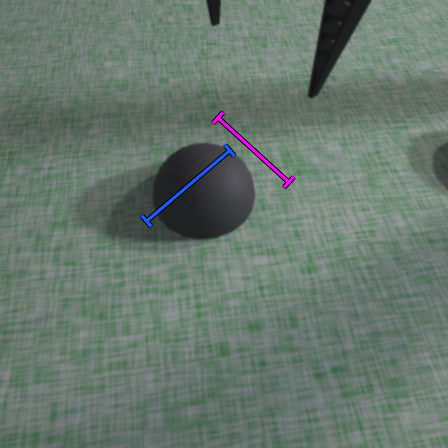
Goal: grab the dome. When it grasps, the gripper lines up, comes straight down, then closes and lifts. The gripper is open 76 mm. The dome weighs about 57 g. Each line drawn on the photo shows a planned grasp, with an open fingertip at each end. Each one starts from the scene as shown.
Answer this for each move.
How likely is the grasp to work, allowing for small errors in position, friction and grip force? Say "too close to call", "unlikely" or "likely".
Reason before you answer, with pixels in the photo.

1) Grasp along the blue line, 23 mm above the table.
Open fingertips: (146, 221) and (229, 150)
Way in: a finger hits the dome at (229, 149).
Answer: unlikely

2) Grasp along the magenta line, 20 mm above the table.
Open fingertips: (218, 117) and (288, 182)
Way in: clear.
Between the pads: nothing. They close 10 mm to the side of it.
Answer: unlikely
